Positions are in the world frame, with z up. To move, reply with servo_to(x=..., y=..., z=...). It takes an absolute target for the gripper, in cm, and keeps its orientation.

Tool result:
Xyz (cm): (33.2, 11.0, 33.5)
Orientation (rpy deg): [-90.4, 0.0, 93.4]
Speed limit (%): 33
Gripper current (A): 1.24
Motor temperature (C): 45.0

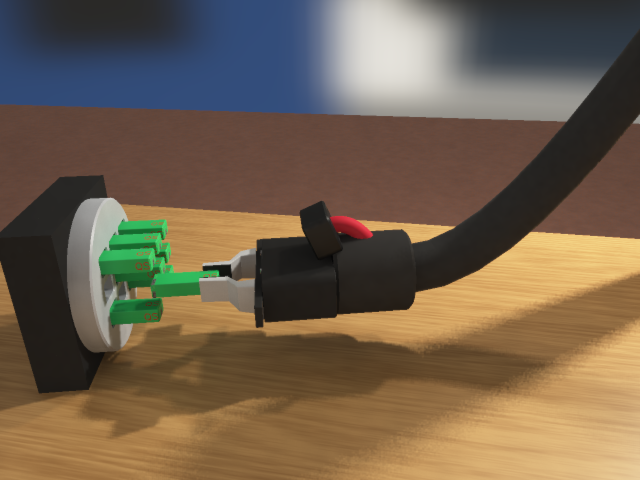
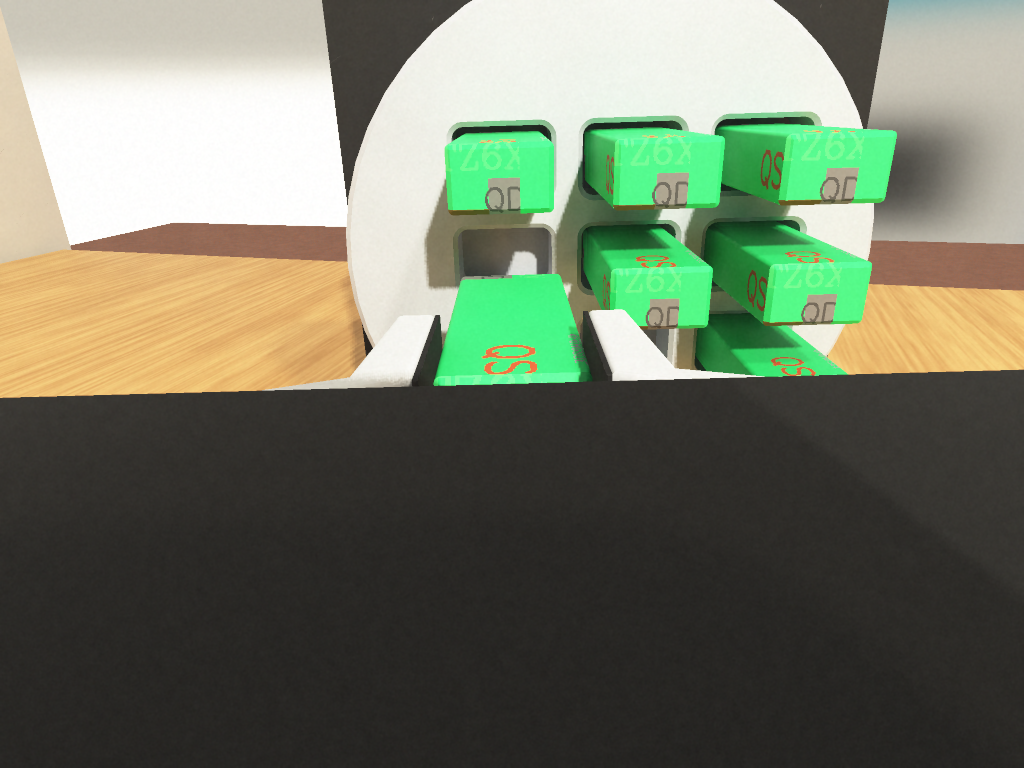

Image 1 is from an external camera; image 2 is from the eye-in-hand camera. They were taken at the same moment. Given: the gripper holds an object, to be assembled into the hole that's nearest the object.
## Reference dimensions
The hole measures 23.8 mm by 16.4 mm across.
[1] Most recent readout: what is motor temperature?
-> 45.0 C

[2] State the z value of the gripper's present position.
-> 33.5 cm

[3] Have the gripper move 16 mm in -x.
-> servo_to(x=31.6, y=11.0, z=33.5)
